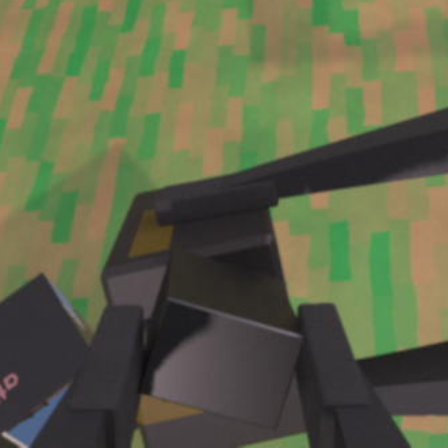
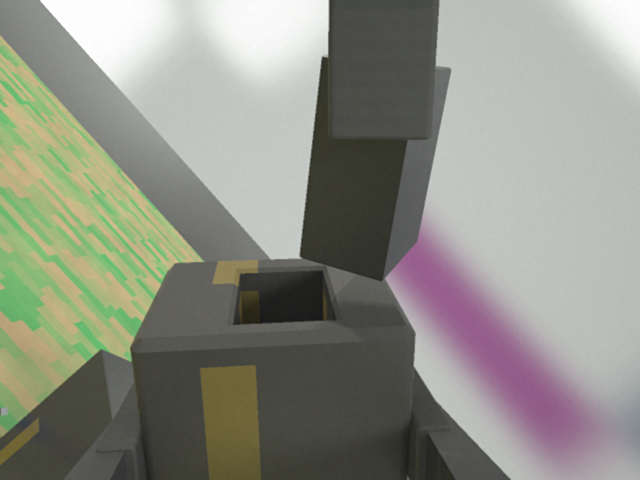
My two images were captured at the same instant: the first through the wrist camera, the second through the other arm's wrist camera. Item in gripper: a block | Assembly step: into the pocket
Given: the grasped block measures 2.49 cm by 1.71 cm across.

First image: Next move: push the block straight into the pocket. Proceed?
No. Tilt the block's rear end 2.3 degrees left and 7.3 degrees farther from the camera, pivoting on its leading end. Roll it 29.9 degrees counterclockwise, as seen from its rear end. Move the block 17.1 mm farther from the camera. Then push it straight in.
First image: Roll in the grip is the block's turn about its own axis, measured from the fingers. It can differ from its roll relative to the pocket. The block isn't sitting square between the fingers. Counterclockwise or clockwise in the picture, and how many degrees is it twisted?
Clockwise, 17.5°
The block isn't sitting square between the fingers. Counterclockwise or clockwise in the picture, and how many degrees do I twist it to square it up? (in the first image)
Counterclockwise, 17.5°
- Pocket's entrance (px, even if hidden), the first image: [213, 348]
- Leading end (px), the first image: [214, 299]
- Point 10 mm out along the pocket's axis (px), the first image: [212, 369]
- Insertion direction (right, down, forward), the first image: [-0.05, -0.18, 0.98]
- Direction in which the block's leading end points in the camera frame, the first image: [-0.09, -0.05, 0.99]
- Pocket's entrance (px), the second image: [283, 291]
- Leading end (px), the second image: [362, 250]
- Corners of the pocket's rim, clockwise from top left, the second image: [239, 269], [322, 266], [337, 318], [232, 322]
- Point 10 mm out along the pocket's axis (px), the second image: [282, 248]
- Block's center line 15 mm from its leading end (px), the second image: [373, 180]
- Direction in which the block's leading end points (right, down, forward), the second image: [-0.12, 0.93, 0.36]
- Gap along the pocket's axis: 10.3 mm
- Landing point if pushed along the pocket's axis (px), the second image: [361, 295]
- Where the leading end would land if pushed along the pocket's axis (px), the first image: [215, 281]
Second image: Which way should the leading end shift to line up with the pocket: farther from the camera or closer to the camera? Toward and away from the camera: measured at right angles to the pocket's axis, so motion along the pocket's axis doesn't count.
Farther
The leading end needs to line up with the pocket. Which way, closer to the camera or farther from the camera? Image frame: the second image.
Farther
